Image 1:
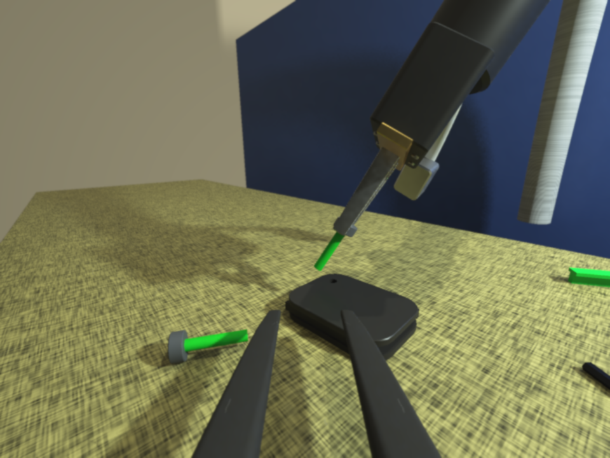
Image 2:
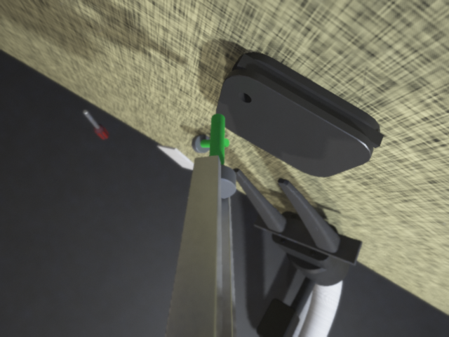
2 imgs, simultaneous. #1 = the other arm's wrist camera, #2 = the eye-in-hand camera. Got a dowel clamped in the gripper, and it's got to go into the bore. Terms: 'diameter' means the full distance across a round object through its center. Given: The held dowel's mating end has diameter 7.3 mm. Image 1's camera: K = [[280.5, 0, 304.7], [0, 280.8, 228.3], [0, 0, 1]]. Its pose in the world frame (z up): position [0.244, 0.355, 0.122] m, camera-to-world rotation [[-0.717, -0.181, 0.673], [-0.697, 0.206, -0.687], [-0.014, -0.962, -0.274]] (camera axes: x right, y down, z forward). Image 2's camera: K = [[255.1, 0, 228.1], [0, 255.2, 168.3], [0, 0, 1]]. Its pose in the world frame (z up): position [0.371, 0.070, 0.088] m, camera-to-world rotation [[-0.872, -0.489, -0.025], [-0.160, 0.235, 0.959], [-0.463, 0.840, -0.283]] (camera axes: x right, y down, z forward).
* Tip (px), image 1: (317, 268)
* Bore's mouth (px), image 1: (332, 281)
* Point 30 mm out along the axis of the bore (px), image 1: (333, 247)
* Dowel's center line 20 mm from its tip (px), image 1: (330, 248)
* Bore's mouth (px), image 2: (244, 97)
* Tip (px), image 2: (218, 118)
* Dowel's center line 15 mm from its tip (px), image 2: (217, 139)
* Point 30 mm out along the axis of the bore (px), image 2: (217, 145)
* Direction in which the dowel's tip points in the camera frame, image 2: [0.00, -0.81, 0.58]
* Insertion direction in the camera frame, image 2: [0.46, -0.84, 0.28]
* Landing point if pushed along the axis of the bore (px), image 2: (229, 100)
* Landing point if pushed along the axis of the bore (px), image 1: (317, 282)
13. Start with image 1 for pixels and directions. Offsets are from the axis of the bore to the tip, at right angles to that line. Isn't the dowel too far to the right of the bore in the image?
No
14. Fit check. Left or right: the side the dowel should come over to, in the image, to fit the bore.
Right
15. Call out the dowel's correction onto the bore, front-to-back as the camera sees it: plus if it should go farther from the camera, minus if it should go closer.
+3.1 mm
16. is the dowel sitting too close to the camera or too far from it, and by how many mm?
too close to the camera, 3.1 mm
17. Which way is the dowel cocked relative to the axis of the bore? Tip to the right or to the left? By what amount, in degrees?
Left, 32°
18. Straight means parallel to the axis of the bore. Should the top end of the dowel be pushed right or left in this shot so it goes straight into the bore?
Left.
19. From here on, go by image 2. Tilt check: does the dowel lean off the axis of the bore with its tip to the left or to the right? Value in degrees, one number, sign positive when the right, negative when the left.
-20
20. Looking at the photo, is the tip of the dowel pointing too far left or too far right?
It's pointing too far left.
